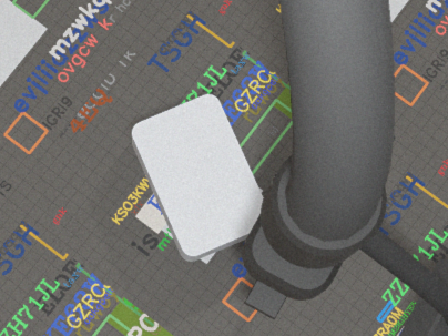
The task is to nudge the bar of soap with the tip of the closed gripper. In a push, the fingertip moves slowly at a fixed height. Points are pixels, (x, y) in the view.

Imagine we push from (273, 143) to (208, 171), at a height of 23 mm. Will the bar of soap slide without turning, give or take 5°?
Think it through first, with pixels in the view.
In the view, it goes mostly left.
The center of mass is at (199, 178).
The push's line passes through the center of mass.
Pushing left, through the center of mass, slides it with almost no turn.
Answer: Yes
